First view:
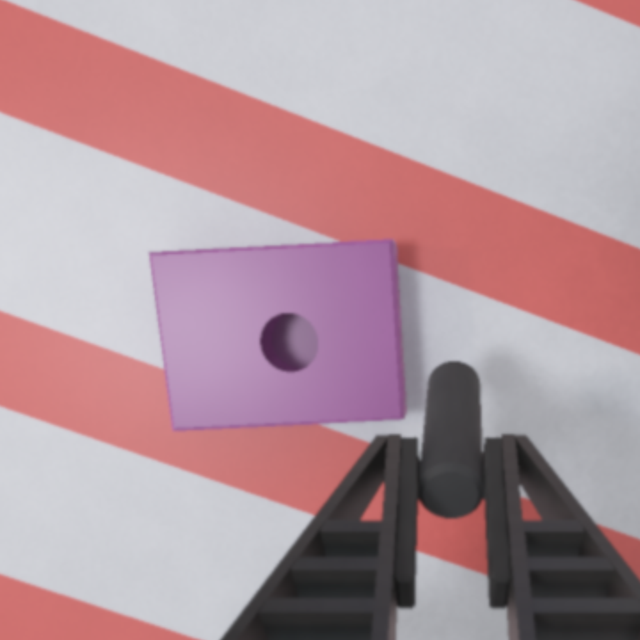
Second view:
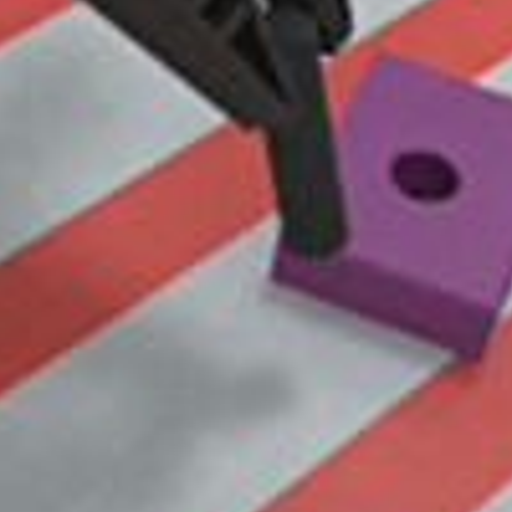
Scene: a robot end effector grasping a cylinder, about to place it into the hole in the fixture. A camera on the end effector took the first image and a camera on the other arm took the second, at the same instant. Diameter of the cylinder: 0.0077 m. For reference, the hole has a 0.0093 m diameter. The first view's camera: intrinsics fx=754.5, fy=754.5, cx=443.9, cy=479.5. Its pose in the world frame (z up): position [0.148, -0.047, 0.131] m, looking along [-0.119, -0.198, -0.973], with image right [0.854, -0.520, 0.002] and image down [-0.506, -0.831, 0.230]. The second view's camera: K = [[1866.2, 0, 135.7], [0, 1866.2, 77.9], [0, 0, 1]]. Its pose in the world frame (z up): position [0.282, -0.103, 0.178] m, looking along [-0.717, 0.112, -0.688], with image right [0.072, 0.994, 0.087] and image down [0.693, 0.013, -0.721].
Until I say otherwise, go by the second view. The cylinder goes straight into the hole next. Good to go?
Not yet. Tilt the cylinder's rear end 18.2° right and 5.4° closer to the camera, pivoting on its leading end. Shift the cylinder 10 mm right and 24 mm farther from the camera. Then push it straight in.
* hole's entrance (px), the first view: (289, 342)
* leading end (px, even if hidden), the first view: (454, 382)
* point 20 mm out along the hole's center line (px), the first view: (259, 350)
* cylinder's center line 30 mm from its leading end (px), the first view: (450, 494)
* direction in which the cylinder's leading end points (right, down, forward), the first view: [0.02, -0.53, 0.85]
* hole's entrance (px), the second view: (424, 176)
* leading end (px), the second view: (317, 242)
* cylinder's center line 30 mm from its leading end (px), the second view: (278, 24)
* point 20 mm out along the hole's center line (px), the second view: (457, 61)
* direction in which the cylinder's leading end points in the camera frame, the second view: [0.19, 0.82, 0.54]
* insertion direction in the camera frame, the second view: [-0.09, 0.72, 0.69]
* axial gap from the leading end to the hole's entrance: 9 mm
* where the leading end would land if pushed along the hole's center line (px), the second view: (305, 294)
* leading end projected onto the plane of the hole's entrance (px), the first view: (453, 376)
